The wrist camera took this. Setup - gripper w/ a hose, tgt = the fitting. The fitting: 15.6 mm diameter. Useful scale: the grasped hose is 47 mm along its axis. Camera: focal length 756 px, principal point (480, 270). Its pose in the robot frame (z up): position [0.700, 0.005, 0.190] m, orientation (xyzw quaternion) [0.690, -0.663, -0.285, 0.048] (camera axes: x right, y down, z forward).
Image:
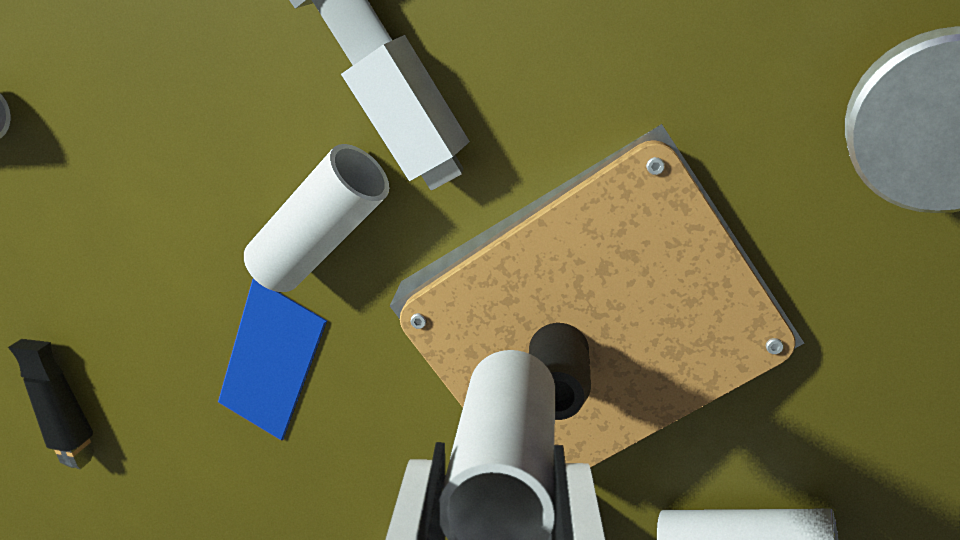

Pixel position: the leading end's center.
(512, 389)
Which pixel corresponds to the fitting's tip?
(557, 396)
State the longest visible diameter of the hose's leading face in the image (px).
85
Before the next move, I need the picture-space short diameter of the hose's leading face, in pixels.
77
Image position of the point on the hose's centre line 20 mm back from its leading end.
(506, 433)
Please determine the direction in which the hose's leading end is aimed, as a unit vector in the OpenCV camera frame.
[0.10, -0.29, 0.95]
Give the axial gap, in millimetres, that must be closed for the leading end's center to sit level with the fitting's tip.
3.3 mm
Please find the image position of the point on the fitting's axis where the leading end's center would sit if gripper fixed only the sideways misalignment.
(557, 403)
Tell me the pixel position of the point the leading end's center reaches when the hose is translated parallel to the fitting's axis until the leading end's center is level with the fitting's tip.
(513, 382)
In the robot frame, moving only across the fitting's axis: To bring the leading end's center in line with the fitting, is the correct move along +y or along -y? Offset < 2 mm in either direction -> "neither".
-y
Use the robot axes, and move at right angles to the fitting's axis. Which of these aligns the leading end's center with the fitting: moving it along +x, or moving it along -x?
-x
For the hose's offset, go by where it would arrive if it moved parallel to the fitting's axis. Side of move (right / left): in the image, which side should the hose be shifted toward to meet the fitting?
Right
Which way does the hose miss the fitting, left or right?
left
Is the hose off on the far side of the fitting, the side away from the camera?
No
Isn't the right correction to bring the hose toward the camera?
No
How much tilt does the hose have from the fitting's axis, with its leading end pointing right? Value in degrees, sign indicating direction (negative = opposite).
-1
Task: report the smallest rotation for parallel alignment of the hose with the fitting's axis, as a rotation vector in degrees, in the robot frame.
[-1, -1, 0]
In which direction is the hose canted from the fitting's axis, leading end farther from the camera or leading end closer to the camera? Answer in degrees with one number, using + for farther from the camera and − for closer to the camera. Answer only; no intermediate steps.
1
